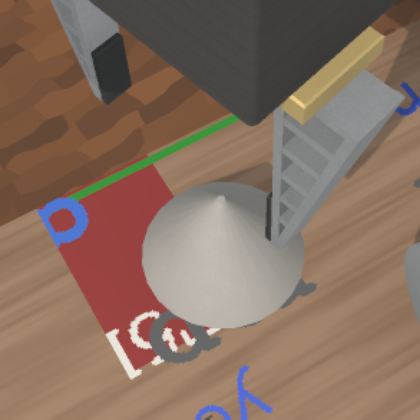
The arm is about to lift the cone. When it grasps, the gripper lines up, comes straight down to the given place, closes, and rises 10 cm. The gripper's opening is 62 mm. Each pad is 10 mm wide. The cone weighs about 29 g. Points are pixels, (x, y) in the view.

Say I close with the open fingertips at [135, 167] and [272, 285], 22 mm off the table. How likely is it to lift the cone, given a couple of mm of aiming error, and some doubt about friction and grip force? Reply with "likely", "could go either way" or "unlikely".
could go either way
